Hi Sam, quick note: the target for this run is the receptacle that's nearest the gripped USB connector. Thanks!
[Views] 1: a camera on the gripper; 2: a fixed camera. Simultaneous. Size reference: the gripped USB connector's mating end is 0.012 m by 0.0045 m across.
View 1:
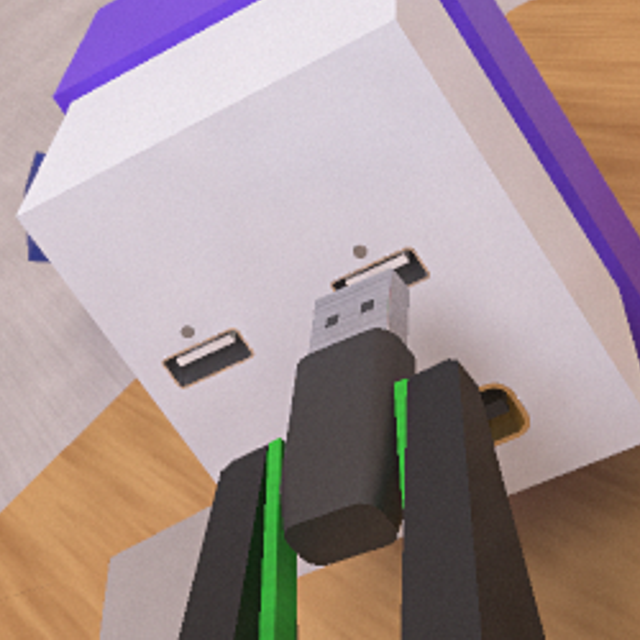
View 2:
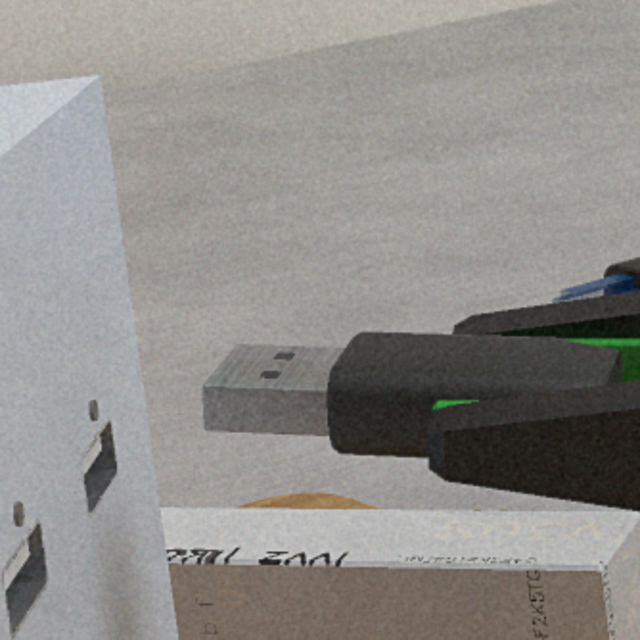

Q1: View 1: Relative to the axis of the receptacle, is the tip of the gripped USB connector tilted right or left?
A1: right
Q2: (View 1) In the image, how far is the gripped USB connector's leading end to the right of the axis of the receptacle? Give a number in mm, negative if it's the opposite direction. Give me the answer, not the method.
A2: -2.3
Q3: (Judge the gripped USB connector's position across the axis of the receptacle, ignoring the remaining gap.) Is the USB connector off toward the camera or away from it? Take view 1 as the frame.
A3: toward
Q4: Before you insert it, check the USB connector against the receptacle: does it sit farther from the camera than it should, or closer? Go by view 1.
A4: Closer
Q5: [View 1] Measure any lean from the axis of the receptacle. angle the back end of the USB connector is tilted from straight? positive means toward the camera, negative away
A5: -8°
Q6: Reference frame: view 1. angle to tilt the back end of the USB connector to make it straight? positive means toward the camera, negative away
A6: +8°
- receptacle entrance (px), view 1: [379, 279]
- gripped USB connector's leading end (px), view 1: [362, 294]
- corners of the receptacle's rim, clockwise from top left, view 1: [331, 283], [410, 247], [429, 275], [350, 311]
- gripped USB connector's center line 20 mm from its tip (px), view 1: [351, 413]
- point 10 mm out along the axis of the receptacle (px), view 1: [379, 323]
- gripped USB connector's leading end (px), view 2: [219, 386]
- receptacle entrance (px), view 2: [99, 466]
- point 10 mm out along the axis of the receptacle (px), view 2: [203, 458]
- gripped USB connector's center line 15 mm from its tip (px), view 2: [377, 392]
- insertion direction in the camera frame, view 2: [-0.98, 0.11, 0.19]
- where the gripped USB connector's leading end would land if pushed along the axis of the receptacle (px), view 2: [92, 397]
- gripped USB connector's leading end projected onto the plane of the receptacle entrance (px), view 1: [363, 242]
